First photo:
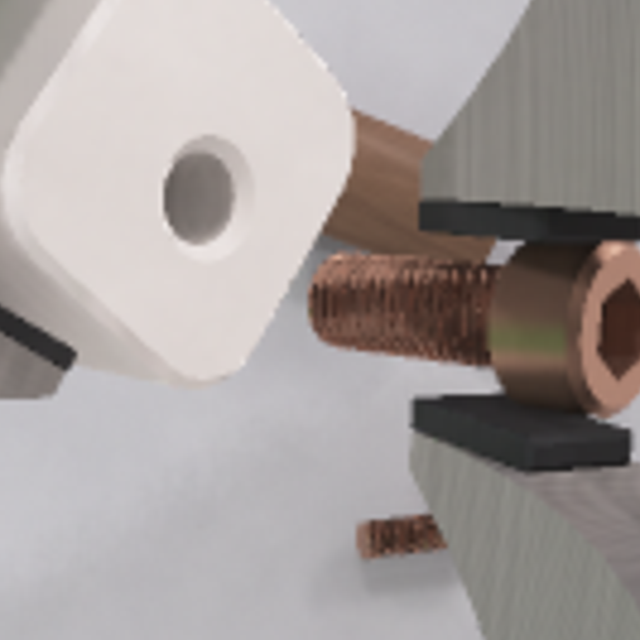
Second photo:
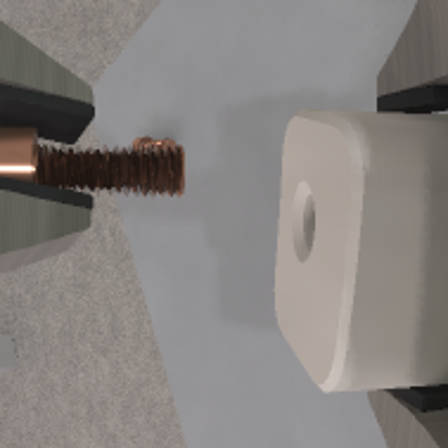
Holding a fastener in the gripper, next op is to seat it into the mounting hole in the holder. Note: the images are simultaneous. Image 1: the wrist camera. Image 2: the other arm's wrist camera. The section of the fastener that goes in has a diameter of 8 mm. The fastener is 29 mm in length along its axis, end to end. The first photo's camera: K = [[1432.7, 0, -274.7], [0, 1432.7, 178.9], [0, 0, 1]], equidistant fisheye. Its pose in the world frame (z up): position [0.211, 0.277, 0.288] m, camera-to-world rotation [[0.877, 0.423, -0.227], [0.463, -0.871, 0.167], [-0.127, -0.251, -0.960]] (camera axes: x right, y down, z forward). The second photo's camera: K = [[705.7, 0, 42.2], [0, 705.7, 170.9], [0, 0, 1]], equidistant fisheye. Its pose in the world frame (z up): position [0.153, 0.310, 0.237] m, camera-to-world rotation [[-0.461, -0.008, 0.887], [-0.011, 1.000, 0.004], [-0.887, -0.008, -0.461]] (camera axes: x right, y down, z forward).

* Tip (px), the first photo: (337, 300)
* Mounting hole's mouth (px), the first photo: (209, 198)
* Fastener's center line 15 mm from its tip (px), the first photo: (473, 314)
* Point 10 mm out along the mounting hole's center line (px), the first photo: (281, 201)
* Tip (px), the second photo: (182, 170)
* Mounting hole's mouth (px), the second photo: (302, 221)
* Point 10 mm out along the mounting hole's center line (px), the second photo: (236, 221)
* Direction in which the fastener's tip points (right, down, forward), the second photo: [1.00, 0.01, -0.07]
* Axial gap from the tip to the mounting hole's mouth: 0.017 m
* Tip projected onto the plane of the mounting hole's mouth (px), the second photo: (296, 172)
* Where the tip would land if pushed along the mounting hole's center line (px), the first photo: (206, 285)
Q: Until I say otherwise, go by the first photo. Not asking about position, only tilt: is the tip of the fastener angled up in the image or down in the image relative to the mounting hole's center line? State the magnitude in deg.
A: 0°
